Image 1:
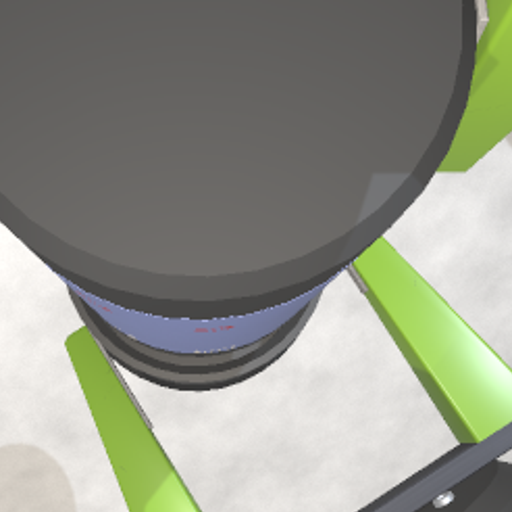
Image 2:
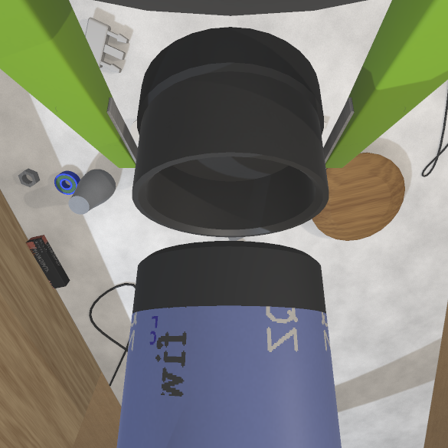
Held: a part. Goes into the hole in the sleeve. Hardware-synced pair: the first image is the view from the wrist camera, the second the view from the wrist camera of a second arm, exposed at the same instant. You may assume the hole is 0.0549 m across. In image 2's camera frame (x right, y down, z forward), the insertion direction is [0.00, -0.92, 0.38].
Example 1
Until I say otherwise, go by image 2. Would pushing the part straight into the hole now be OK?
Yes. It's lined up and straight, so guide it straight in.
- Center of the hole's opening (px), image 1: (195, 247)
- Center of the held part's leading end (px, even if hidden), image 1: (196, 228)
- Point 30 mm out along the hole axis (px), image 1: (195, 219)
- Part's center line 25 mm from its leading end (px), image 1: (196, 200)
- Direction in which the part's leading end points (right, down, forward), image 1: [-0.02, 0.10, 0.99]
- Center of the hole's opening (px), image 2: (230, 206)
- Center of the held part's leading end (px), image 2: (229, 266)
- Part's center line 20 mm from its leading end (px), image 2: (229, 336)
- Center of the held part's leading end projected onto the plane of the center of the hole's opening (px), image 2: (229, 206)
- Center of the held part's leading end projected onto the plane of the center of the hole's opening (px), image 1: (196, 246)
